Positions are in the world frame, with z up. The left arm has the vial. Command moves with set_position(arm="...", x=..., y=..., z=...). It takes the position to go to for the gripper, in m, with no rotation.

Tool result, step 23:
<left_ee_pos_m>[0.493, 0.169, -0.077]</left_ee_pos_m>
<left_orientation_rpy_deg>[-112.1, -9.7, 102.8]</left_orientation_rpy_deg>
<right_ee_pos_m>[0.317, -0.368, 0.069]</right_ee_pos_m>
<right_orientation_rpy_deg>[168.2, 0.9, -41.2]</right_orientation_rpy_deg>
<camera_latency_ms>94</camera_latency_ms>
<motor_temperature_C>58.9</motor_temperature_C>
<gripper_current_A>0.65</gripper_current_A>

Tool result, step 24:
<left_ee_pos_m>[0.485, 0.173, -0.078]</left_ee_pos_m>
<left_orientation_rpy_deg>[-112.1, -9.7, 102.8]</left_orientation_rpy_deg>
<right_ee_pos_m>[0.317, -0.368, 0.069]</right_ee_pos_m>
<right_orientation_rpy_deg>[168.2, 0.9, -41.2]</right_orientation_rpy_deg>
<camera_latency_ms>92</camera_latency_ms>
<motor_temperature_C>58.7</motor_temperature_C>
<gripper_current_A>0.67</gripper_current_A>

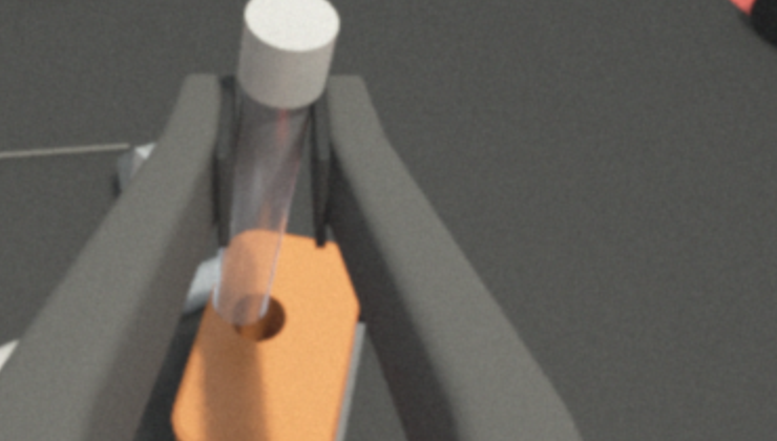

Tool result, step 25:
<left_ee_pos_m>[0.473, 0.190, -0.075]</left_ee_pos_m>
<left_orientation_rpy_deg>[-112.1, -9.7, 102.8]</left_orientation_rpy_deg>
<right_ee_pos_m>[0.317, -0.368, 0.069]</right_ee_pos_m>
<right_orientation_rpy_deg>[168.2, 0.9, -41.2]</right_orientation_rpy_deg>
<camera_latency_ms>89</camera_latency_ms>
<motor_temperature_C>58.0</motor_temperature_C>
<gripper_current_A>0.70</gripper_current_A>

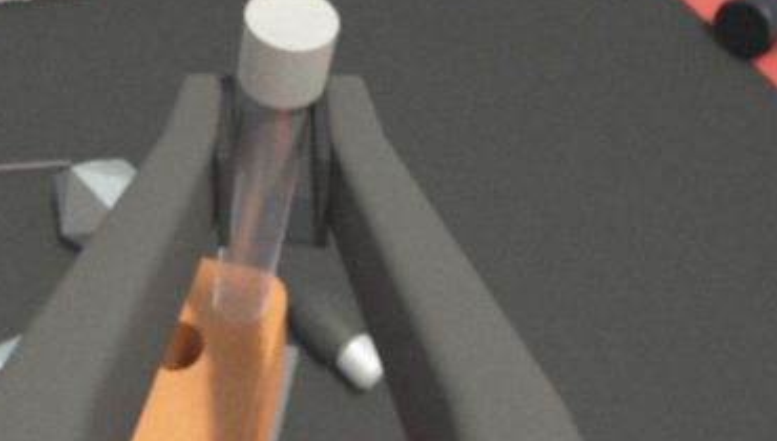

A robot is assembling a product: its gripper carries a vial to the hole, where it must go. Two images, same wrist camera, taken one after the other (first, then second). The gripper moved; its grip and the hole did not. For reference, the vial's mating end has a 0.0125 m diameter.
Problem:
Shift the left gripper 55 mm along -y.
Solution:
set_position(arm="left", x=0.473, y=0.135, z=-0.075)
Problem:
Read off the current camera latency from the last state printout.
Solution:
89 ms
